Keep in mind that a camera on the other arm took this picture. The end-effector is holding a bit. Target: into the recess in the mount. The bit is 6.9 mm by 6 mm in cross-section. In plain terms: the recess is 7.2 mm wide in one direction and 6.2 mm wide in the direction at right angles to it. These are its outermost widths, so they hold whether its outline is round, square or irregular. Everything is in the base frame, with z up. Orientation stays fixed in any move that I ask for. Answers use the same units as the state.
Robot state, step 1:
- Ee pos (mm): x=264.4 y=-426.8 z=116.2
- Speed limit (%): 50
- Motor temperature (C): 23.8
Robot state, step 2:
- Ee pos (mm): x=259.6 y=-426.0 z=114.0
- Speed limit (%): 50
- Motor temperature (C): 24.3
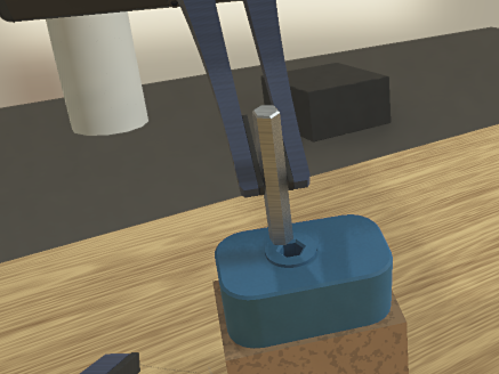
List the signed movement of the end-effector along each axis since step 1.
x=-4.8 y=0.8 z=-2.2
